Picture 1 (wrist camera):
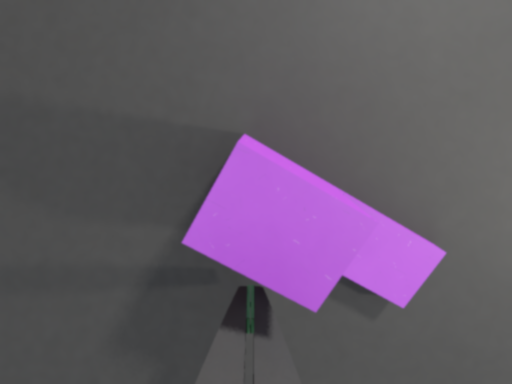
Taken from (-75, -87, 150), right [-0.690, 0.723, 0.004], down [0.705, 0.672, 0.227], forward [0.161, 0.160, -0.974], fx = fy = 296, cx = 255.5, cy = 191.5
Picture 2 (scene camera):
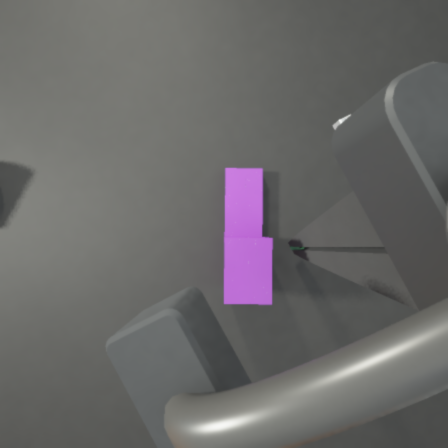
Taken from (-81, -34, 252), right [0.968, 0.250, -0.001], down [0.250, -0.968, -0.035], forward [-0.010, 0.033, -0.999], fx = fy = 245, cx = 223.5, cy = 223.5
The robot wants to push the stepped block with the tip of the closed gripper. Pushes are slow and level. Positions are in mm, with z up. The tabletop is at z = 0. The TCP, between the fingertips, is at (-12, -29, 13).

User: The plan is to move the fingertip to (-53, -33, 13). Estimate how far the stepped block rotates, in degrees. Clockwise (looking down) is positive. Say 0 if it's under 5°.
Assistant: -19

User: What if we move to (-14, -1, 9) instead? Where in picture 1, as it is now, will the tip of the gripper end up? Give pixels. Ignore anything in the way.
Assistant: (290, 316)

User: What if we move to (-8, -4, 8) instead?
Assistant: (277, 320)

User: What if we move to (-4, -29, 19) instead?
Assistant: (239, 309)
